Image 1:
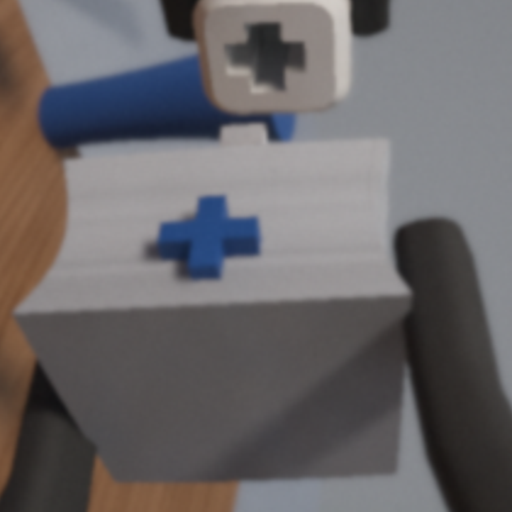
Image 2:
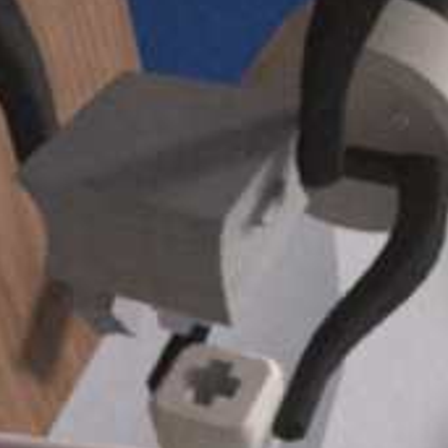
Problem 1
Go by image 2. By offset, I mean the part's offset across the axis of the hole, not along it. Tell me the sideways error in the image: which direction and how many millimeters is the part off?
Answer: Left, 1.6 mm
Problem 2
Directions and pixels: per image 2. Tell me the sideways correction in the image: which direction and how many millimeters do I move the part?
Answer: Right, 1.6 mm
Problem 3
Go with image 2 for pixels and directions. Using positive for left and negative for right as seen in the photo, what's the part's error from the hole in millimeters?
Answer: +1.6 mm
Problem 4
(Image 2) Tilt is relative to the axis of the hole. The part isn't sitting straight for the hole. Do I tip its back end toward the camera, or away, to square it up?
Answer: Away
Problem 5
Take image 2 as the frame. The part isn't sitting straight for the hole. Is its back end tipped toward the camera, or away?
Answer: Toward
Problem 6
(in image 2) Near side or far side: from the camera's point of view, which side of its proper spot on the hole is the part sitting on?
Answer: Near side
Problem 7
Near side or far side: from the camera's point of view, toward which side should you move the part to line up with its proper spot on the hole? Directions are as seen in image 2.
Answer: Far side
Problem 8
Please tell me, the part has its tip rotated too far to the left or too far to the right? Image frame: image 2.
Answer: Too far to the left.
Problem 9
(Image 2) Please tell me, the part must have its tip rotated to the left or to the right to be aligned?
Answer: To the right.
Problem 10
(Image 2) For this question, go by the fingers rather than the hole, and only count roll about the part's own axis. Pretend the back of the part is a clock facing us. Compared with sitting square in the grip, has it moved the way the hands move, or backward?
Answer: It has moved the way the hands move, 22°.
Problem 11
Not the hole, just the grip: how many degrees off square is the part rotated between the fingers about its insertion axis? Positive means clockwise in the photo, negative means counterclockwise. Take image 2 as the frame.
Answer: 22°
